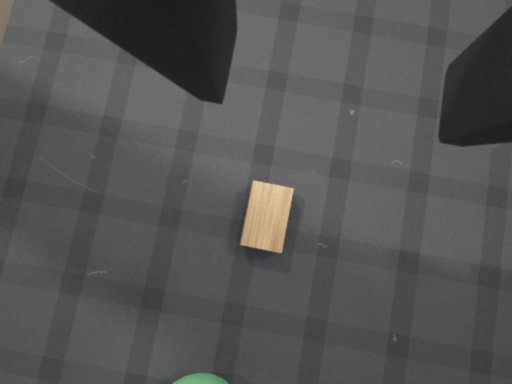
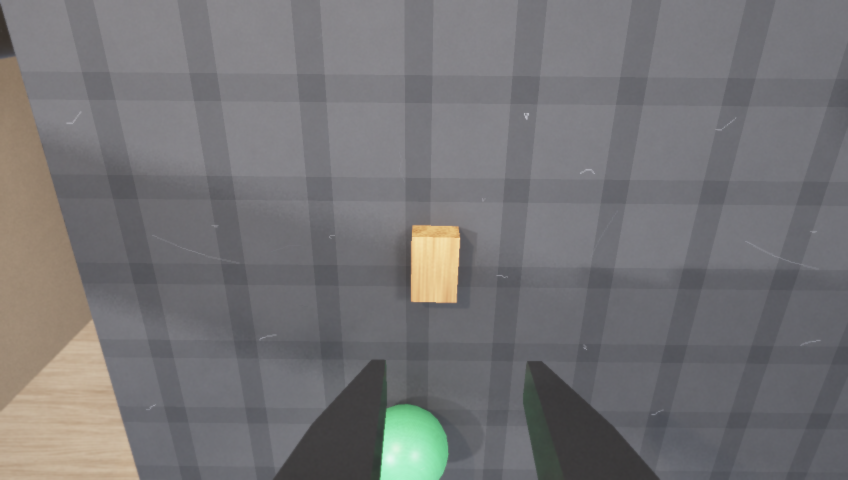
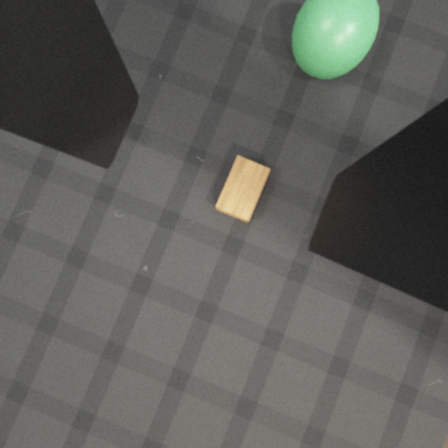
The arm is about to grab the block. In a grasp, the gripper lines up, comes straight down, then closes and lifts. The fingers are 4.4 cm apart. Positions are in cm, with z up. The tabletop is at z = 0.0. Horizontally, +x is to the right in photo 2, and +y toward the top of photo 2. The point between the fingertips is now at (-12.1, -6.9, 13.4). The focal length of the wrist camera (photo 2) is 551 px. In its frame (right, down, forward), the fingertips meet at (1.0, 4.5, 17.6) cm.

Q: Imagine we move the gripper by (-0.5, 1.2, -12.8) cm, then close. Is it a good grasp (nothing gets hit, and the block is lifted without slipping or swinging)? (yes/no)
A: no
